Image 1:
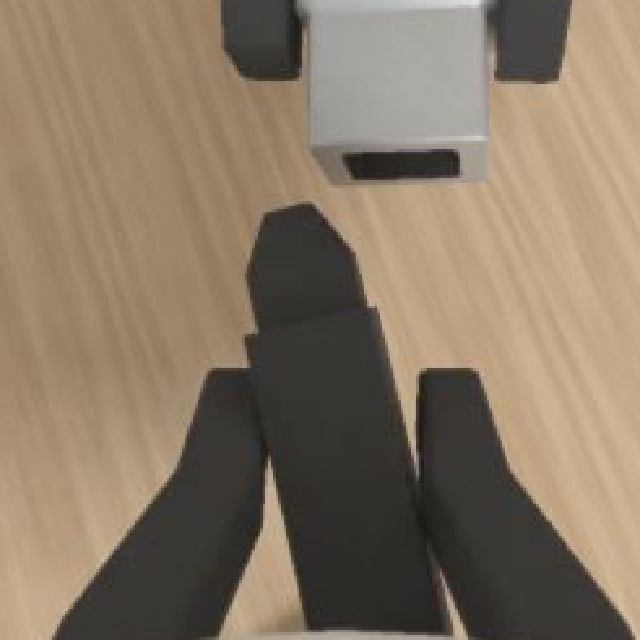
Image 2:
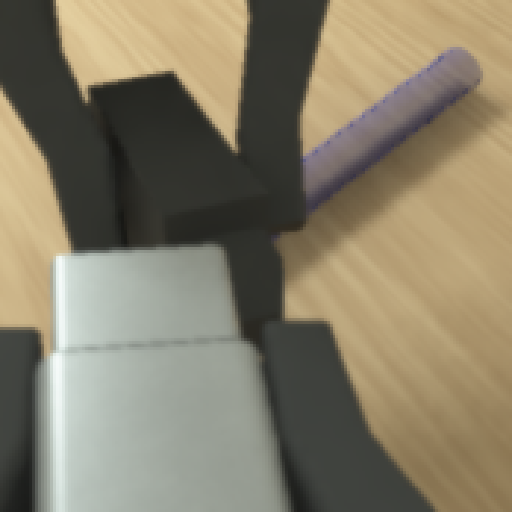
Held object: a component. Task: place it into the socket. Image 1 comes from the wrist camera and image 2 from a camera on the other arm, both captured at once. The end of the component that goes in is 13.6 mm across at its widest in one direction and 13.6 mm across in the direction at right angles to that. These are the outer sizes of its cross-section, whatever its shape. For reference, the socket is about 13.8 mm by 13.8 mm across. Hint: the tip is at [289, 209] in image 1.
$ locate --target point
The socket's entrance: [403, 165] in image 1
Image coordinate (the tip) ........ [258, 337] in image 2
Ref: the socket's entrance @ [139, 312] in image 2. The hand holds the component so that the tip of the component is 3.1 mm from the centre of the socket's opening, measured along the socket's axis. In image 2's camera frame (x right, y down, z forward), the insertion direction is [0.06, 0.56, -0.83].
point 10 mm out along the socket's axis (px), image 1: [404, 247]

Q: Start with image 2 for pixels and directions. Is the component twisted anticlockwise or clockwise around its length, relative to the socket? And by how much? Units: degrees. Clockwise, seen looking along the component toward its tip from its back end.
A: 2° clockwise
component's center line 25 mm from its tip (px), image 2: [197, 238]
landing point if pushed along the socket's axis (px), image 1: [290, 186]
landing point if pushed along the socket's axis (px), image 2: [261, 354]

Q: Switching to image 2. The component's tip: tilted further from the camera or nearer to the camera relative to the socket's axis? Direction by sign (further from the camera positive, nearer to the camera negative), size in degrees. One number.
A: -6

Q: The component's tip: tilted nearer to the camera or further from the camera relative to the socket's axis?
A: nearer
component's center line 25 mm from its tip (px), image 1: [333, 399]
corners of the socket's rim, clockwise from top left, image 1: [339, 152], [459, 148], [461, 177], [353, 181]

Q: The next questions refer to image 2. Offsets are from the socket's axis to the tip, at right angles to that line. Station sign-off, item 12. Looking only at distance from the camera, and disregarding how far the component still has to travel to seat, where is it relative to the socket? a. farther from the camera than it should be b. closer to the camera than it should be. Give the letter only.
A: a

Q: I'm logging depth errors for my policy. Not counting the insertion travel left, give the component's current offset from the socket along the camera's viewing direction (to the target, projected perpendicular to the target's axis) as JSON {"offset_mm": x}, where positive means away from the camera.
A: {"offset_mm": 10.5}
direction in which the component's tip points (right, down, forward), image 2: [0.27, 0.42, -0.87]
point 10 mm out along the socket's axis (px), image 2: [134, 259]

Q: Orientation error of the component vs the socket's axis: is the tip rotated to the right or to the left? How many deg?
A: 13° right
